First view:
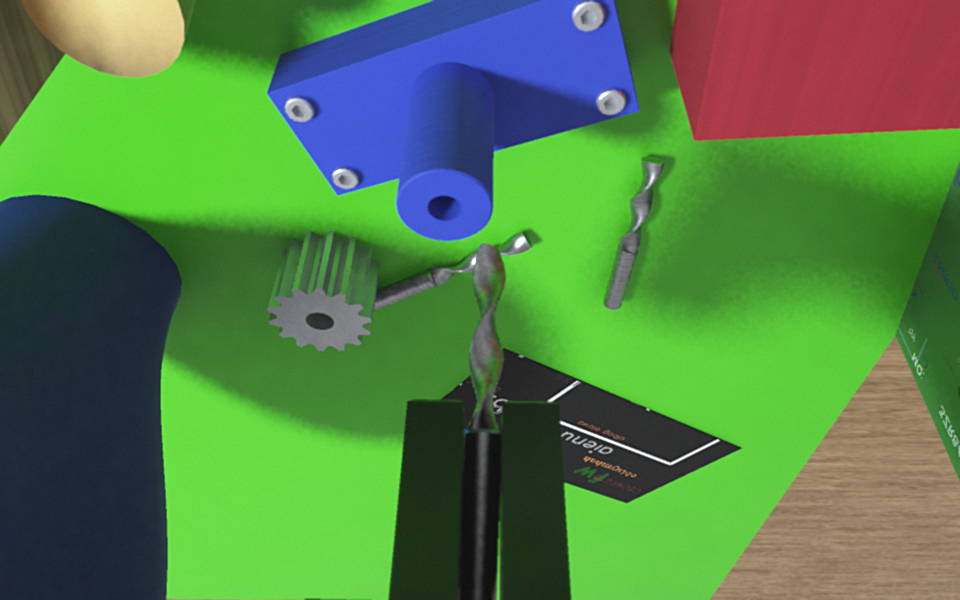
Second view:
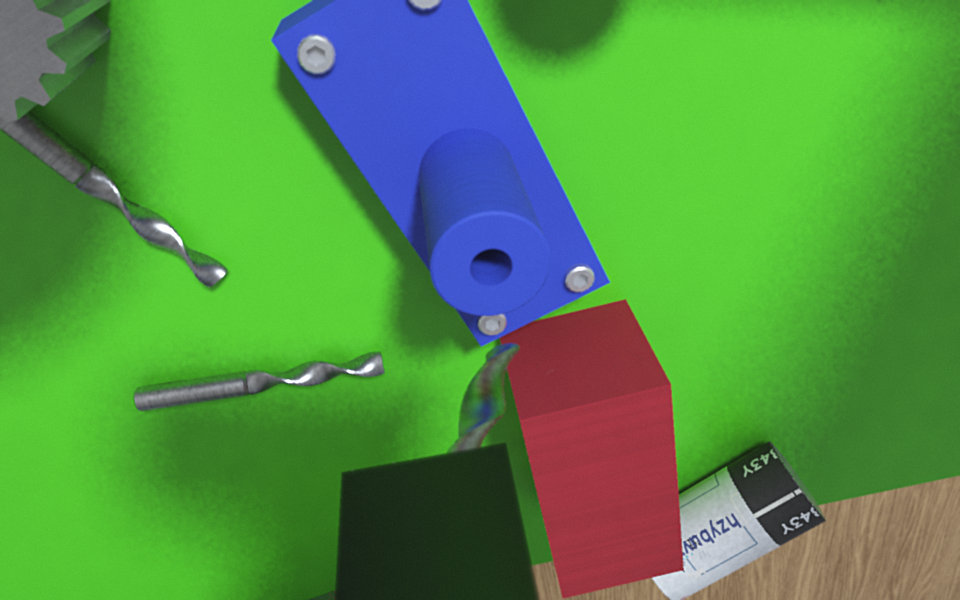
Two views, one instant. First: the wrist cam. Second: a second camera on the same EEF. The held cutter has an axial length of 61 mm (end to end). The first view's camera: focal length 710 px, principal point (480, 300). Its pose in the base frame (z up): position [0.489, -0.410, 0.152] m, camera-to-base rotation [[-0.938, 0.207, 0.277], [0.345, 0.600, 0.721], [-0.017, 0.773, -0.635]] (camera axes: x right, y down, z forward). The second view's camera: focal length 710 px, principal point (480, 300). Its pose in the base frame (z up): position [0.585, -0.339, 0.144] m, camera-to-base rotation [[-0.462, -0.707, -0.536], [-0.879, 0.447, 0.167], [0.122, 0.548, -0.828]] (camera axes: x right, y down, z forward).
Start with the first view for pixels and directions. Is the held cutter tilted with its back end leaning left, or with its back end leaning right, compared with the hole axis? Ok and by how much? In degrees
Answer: 0°

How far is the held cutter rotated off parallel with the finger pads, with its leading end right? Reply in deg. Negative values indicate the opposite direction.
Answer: 1

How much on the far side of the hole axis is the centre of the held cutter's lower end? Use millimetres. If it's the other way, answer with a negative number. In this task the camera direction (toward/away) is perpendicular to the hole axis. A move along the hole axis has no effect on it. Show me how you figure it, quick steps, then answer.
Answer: The first view: leading end at (490, 249), hole at (444, 208)
The second view: leading end at (502, 352), hole at (491, 267)
Let g be the gap along the axis, d the offset away from the first view's camera, and s the offset to the right in the first view
s ≈ 8.9 mm
In the first view it looks 6.8 mm out along the axis: 0.69 g + 0.73 d - 0.03 s = 6.8
In the second view it looks -1.7 mm across the axis (right is positive): -0.99 d - 0.14 s = -1.7
Solving: g = 9.8 mm, d = 0.5 mm
Answer: 0.5

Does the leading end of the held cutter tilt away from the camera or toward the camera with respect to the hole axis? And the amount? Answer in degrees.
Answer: toward, 21°

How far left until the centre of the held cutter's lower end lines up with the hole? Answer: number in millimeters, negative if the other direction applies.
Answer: 8.9

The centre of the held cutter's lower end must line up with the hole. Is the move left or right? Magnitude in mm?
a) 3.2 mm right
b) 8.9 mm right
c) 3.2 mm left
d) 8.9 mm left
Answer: d

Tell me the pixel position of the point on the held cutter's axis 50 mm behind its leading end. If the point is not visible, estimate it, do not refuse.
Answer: (479, 535)

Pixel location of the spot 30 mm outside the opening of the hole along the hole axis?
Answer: (435, 333)

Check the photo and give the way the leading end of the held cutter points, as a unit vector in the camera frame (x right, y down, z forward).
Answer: [0.04, -0.95, 0.32]

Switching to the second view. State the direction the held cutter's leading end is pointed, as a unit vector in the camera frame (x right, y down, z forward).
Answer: [0.24, -0.56, 0.80]

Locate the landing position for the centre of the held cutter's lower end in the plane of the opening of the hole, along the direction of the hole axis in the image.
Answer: (493, 314)

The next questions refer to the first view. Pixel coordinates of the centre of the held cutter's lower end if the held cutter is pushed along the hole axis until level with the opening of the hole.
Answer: (490, 211)
